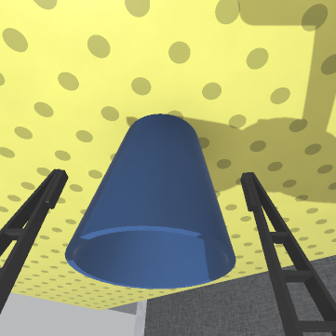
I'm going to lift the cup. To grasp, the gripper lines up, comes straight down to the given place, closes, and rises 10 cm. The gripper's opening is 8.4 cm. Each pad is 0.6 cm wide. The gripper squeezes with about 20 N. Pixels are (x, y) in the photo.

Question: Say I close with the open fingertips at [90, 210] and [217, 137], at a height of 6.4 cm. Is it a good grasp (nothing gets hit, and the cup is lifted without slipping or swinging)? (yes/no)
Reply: no
